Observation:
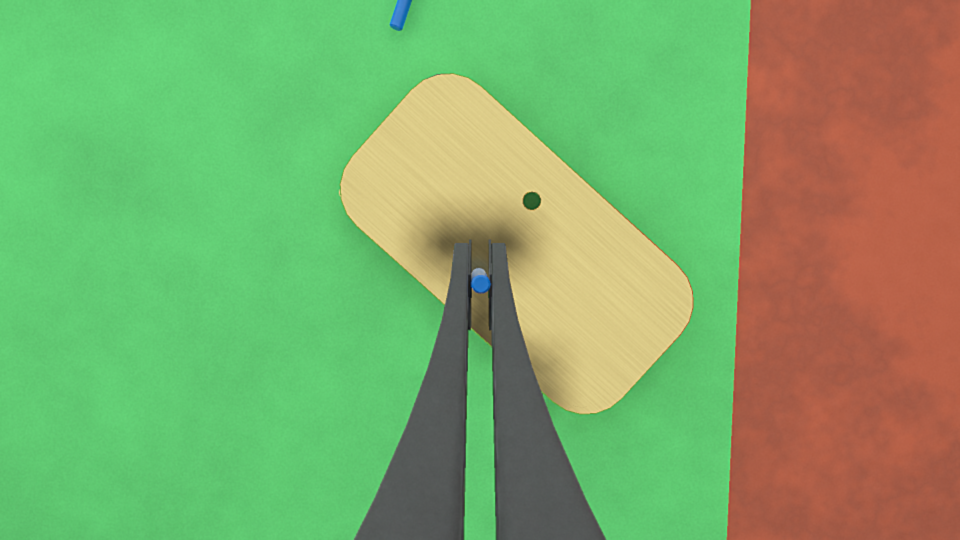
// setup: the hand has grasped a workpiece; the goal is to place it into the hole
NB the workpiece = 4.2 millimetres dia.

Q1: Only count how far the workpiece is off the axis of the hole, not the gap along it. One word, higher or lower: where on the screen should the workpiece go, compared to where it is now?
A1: higher

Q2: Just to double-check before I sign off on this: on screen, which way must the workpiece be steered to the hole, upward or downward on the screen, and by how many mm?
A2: Upward, 21.8 mm

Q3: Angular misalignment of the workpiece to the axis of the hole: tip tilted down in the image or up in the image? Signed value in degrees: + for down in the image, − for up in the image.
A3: 0

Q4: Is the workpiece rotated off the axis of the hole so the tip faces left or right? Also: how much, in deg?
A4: 0°

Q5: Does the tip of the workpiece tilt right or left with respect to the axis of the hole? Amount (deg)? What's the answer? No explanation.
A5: 0°
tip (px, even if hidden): (478,275)
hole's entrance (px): (532,200)
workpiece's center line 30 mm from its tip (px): (480,281)
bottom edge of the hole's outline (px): (532,209)
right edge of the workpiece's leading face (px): (484,275)
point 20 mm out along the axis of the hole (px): (538,195)
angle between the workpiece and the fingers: 32°

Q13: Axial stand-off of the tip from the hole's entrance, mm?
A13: Hard to tell from nearly end-on: about 5 to 26 mm. A side view would help.
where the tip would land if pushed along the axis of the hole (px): (478,273)
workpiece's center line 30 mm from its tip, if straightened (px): (479,281)
